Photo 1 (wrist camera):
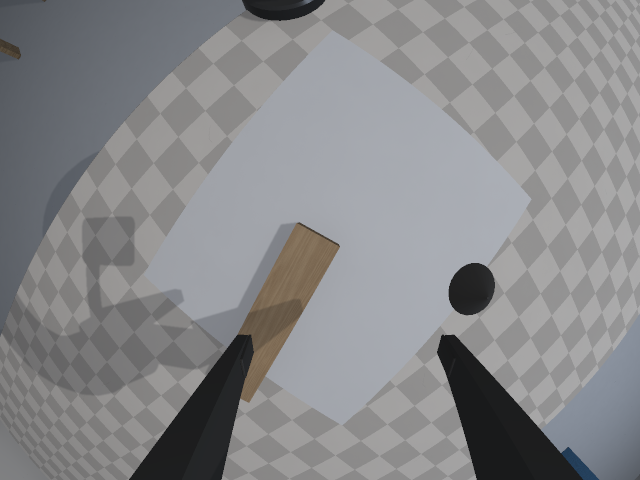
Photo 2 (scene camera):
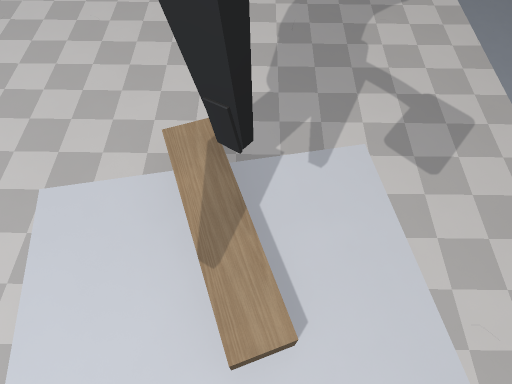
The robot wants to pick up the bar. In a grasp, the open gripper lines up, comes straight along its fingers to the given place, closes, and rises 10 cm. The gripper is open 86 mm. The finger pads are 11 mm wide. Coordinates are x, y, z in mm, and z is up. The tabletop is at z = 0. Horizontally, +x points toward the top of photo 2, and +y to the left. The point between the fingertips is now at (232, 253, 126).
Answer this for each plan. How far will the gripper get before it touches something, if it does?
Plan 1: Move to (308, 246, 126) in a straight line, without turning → All the way
